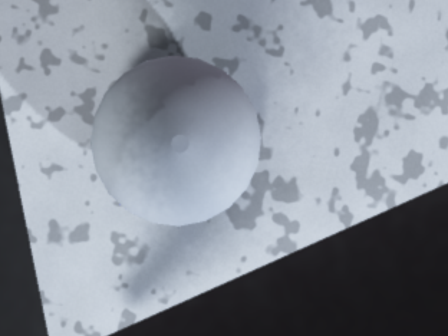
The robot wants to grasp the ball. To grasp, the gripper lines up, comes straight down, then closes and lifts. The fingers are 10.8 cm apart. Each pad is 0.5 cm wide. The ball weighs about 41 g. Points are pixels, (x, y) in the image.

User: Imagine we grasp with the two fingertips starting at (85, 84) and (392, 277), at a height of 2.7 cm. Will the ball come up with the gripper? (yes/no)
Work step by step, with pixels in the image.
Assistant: Way in: clear.
The fingers overlap it by 2.3 cm from their tips.
Width at the pads: 5.0 cm
Once gripped, the pads press on it about 10° from head-on.
Weight: about 41 g
Center of mass: (175, 140), 0.1 cm horizontally from the middle of where it's gripped
The pads can hold that.
Answer: yes
